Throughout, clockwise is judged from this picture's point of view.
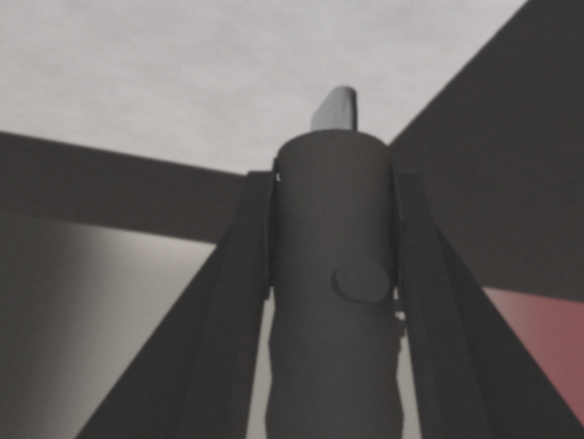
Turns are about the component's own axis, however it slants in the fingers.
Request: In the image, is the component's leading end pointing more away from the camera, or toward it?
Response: away
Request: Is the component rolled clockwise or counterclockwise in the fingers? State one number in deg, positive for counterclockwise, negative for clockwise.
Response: -23
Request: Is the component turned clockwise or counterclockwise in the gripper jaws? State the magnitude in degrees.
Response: 23 degrees clockwise
